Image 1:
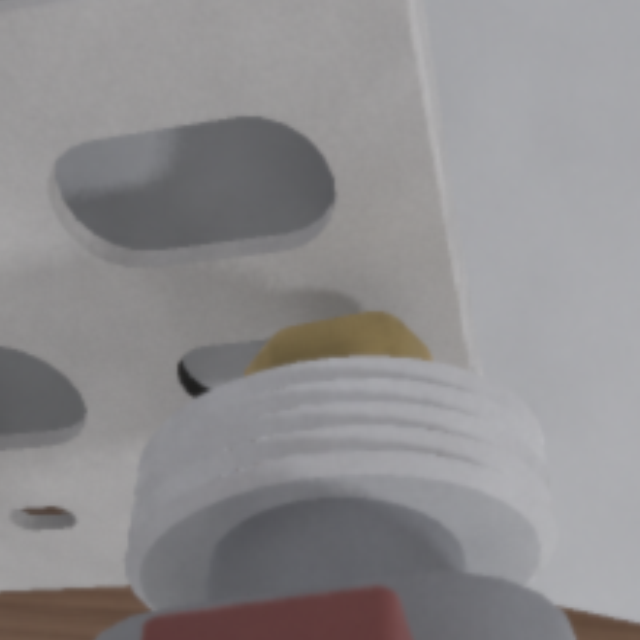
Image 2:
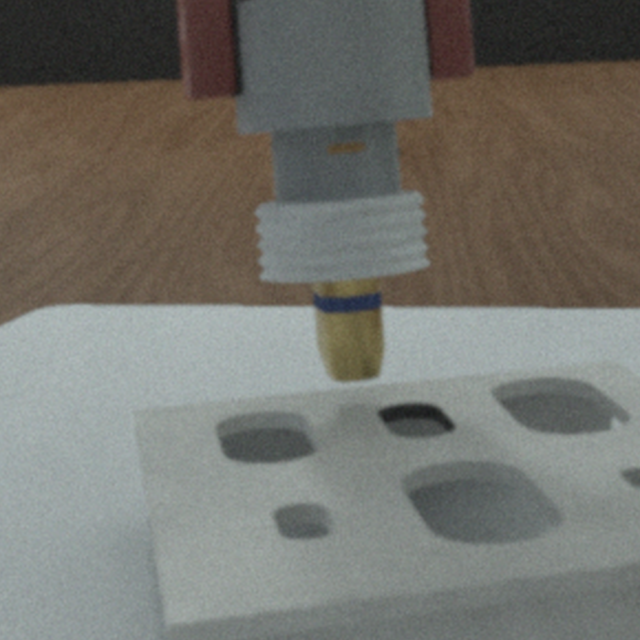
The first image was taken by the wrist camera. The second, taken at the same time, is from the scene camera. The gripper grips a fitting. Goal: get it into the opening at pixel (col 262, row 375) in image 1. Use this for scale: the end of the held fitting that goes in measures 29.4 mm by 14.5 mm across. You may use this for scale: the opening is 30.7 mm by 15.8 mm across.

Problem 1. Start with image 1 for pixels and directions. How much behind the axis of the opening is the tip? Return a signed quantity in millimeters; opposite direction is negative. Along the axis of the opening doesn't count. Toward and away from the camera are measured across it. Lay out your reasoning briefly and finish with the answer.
Image 1: tip at (337, 346), opening at (262, 375)
Image 2: tip at (352, 375), opening at (415, 419)
Let g be the gap along the axis, d the offset away from image 1's camera, and s the offset to the right in image 1
s ≈ 11.3 mm
In image 1 it looks -6.7 mm out along the axis: 0.73 g + 0.68 d - 0.03 s = -6.7
In image 2 it looks -15.2 mm across the axis (right is positive): 0.98 d + 0.19 s = -15.2
Solving: g = 7.8 mm, d = -17.7 mm
Final answer: -17.7
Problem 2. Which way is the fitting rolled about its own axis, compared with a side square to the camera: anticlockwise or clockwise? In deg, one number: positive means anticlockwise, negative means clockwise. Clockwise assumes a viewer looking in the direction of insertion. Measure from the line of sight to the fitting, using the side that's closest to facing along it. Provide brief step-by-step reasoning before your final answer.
Across its tip, its midline runs from (268, 359) to (408, 333)
Square to the camera, that would run from (265, 346) to (409, 347)
So it's rolled about 14° anticlockwise
Final answer: 14
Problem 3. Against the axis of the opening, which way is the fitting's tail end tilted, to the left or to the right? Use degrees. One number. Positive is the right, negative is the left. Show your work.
Tip at (337, 346)
30 mm back along its center line: (337, 494)
If it were straight, that would be at (315, 499)
The difference has a component of 19.6 px to the right
At about 7.14 px/mm, that's 19.6 / 7.14 = 2.7 mm
Its tail end leans asin(2.7 / 30) = 5° that way, so its tip points to the left
Final answer: 5
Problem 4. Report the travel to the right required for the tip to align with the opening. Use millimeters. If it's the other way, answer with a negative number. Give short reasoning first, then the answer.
Tip at (337, 346), opening at (262, 375)
Gap along the axis ≈ 7.9 mm
Pushed straight in, it lands at (342, 311)
Its miss has a component of 68.4 px to the right
Scale that way ≈ 6.02 px/mm
Offset = 68.4 / 6.02 = 11.4 mm
Final answer: -11.4
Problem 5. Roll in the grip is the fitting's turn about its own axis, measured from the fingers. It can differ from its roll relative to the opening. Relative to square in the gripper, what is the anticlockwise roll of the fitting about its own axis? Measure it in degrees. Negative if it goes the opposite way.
0
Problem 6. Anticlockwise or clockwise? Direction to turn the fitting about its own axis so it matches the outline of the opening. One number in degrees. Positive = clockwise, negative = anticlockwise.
0
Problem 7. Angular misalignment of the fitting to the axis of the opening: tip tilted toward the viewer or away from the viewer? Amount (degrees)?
Away, 4 degrees
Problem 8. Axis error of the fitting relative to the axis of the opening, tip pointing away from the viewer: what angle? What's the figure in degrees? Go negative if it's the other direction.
4
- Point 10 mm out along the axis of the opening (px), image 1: (254, 418)
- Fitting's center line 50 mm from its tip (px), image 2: (336, 173)
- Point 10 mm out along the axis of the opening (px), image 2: (414, 378)
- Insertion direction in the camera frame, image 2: [0.04, 1.00, 0.03]
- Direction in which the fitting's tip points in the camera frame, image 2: [0.09, 0.99, -0.07]
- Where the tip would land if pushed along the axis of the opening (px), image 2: (354, 406)
